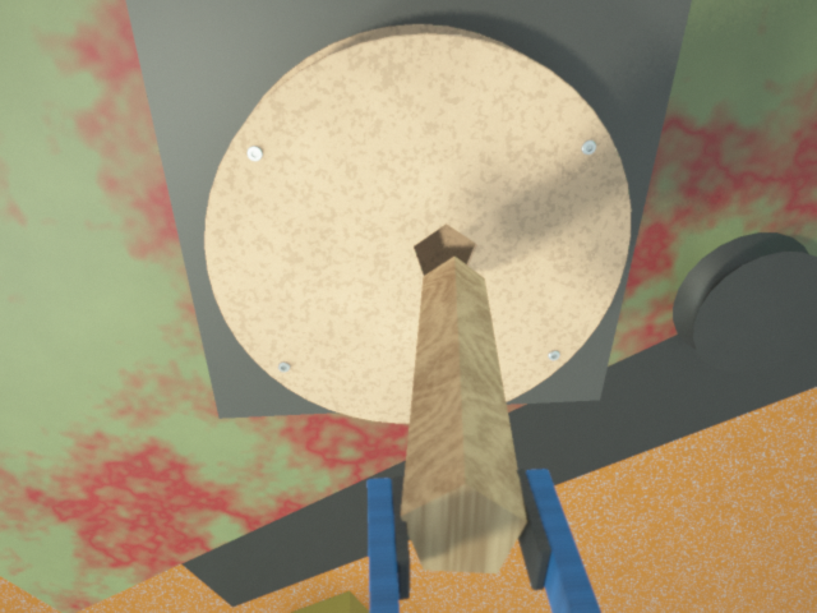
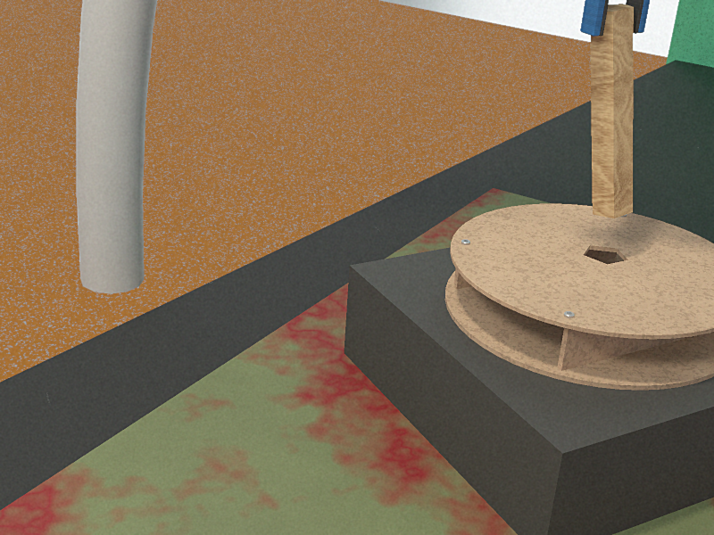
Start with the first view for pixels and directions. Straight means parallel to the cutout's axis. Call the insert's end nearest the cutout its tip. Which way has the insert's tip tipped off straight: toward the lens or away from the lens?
Away from the lens, by 8°.

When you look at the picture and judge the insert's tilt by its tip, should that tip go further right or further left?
The tip should go further left.

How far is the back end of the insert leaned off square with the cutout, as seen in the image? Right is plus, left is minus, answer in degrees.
-5°
